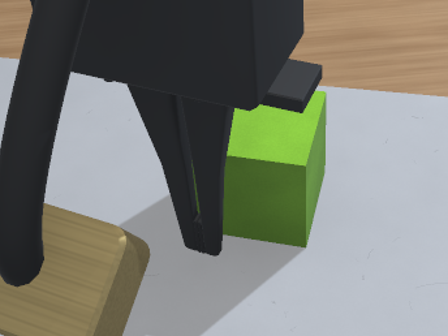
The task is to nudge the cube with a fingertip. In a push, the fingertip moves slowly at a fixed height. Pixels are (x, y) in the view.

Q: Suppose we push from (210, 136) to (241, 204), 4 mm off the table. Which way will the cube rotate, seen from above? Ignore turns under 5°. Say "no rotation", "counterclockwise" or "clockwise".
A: counterclockwise
